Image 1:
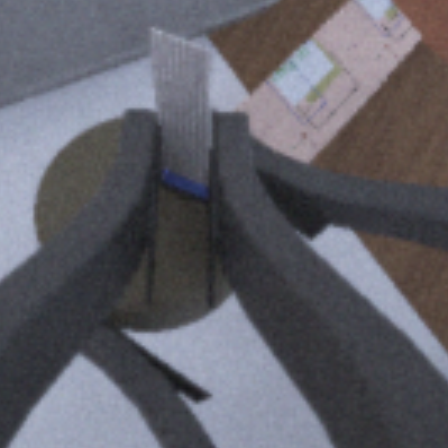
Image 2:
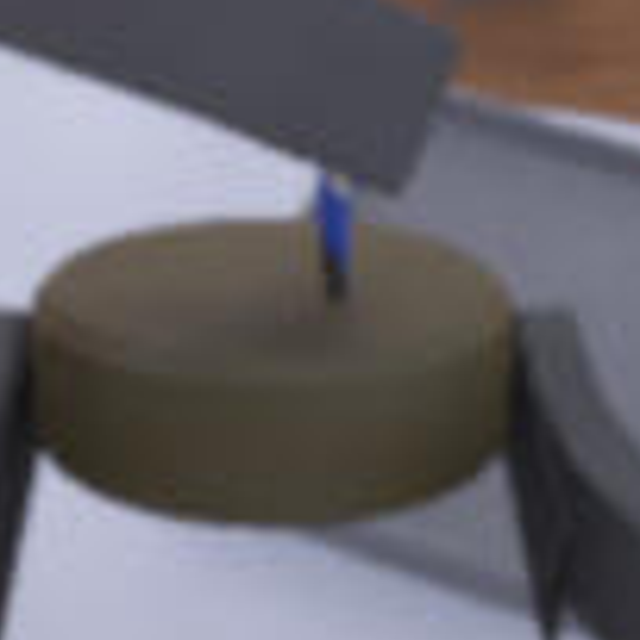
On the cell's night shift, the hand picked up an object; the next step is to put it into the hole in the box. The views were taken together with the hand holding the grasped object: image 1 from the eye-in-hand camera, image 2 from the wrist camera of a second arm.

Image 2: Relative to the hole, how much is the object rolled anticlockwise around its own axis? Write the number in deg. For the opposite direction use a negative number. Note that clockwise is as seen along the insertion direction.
10
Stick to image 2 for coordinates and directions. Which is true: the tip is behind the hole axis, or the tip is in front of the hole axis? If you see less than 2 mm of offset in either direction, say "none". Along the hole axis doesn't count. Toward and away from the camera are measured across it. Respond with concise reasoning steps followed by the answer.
Image 2: tip at (334, 284), hole at (335, 282)
Image 1: tip at (186, 196), hole at (167, 186)
Let g be the gap along the axis, d the offset away from image 2's camera, and s the offset to the right in image 2
s ≈ -0.1 mm
In image 2 it looks -0.2 mm out along the axis: 0.95 g + 0.32 d = -0.2
In image 1 it looks 3.8 mm across the axis (right is positive): -0.75 d + 0.66 s = 3.8
Solving: g = 1.5 mm, d = -5.2 mm
Answer: in front
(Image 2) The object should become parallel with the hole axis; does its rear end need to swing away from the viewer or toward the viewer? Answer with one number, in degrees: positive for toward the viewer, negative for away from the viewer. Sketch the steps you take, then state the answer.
If it were straight, the object would be seen about 71° from end-on
It's seen about 70° from end-on
Its rear end leans 71 - 70 = 1° toward the viewer, so its tip points away from the viewer
Answer: -1
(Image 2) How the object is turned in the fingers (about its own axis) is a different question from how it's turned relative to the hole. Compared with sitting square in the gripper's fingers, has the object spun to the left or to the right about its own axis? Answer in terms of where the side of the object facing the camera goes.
left
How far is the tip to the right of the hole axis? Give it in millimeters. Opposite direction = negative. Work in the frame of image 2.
-0.1
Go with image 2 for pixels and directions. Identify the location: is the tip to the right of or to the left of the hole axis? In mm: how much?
left, 0.1 mm
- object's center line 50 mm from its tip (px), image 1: (180, 69)
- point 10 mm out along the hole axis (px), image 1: (166, 164)
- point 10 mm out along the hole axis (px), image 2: (336, 185)
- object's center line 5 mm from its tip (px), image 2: (333, 234)
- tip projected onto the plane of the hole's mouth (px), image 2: (334, 299)
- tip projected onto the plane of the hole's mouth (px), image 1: (186, 199)
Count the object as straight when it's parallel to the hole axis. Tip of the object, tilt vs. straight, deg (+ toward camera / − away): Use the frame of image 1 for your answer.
-2°
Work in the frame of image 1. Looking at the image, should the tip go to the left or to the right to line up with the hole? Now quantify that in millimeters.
left, 3.8 mm
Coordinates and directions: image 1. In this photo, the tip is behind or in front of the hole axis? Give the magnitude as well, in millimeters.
in front, 3.3 mm
